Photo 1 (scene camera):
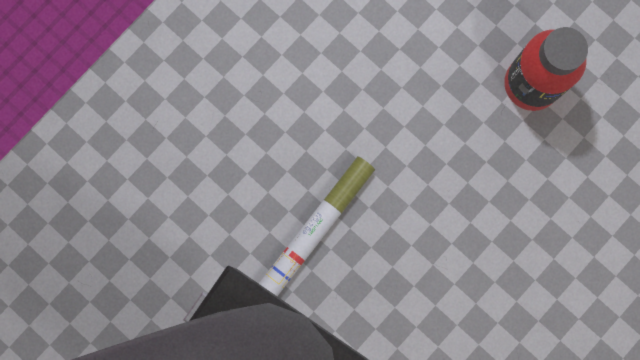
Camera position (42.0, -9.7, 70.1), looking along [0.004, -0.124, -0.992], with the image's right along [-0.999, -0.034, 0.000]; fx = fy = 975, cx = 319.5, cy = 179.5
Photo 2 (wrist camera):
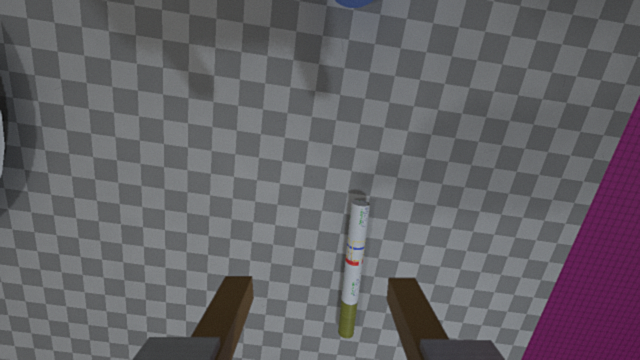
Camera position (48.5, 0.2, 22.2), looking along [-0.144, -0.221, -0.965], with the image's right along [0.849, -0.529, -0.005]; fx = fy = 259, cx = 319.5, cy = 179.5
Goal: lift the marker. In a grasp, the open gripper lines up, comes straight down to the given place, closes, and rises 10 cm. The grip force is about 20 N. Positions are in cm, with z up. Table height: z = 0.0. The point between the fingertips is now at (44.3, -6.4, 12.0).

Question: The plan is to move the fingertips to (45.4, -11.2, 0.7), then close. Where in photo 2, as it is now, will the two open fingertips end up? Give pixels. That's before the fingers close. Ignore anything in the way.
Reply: (325, 237) and (392, 237)

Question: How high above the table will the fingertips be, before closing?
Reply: 0.7 cm

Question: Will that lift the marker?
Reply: Yes

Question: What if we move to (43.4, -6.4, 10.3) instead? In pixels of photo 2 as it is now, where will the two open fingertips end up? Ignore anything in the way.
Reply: (249, 270) and (364, 271)

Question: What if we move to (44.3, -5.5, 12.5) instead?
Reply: (238, 277) and (379, 278)
